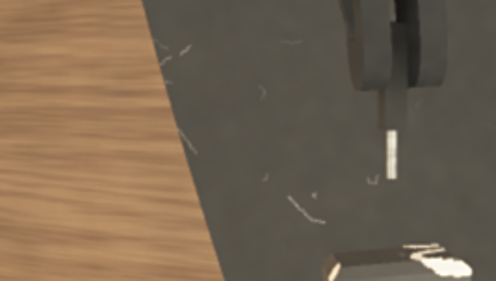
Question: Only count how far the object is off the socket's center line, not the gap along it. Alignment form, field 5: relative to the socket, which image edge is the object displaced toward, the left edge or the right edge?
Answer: Left edge

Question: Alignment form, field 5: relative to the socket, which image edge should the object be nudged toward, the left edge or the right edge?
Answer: Right edge

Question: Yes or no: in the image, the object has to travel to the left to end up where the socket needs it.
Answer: No

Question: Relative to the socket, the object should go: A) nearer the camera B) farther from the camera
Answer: A

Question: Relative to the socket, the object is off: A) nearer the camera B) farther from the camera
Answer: B

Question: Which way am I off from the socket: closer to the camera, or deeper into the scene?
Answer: Deeper into the scene.

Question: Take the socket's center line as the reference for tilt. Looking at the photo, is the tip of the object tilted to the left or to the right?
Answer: To the left.

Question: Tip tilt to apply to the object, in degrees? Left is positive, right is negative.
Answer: -4°
